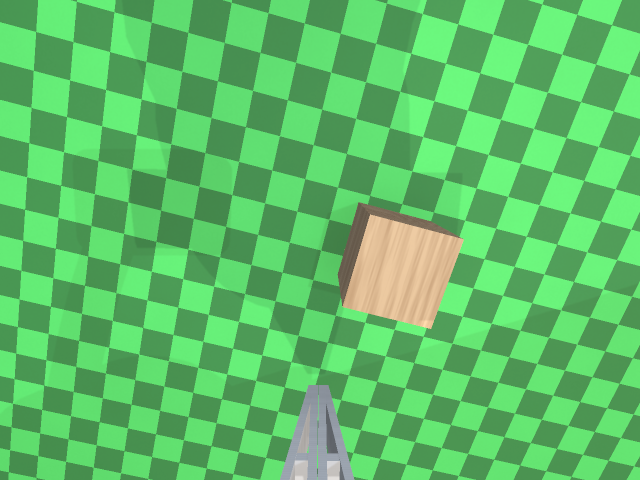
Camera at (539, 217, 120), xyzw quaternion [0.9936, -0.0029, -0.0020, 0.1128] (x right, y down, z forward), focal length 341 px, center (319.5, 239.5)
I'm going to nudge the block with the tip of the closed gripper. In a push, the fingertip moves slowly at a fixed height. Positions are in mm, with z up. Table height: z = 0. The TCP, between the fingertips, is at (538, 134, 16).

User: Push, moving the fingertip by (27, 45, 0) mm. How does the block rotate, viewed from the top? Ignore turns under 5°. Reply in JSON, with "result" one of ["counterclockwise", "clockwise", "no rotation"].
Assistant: {"result": "counterclockwise"}

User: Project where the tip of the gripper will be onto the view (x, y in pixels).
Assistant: (401, 280)

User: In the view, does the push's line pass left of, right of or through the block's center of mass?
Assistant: Right of it

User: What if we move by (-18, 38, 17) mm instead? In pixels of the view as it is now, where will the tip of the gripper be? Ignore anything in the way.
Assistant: (251, 323)

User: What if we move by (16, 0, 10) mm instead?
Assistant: (368, 423)
